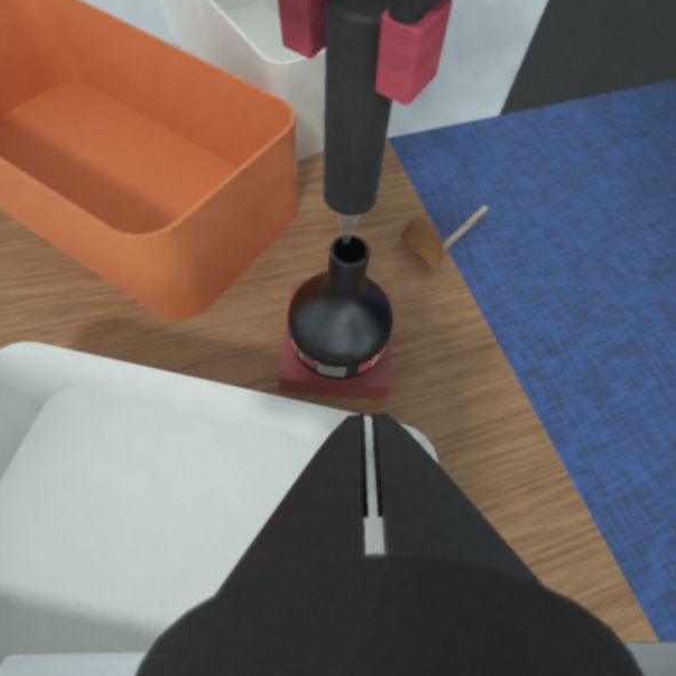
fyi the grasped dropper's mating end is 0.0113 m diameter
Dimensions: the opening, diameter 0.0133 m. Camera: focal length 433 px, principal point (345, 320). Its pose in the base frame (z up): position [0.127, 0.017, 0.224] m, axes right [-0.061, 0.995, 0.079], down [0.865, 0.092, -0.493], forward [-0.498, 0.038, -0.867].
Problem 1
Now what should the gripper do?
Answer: Shift the grasped dropper 2.0 mm to the right and 3.5 mm toward the viewer. Then push it straight in.
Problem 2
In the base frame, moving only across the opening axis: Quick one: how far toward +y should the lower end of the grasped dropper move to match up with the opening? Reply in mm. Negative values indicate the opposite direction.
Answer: +1.9
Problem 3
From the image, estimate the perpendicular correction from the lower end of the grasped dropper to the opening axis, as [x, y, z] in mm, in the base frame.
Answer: [3.6, 1.9, 0.0]
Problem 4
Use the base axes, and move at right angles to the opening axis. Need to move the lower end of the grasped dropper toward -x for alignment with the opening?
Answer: No
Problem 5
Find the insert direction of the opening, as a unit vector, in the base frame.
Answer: [0.00, 0.00, -1.00]
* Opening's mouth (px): (350, 249)
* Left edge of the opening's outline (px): (333, 247)
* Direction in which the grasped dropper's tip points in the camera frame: [-0.06, 0.50, 0.86]
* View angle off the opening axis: 39.3°
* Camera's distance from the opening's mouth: 17.3 cm
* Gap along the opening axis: 0.4 mm
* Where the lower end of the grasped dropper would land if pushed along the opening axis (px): (345, 242)
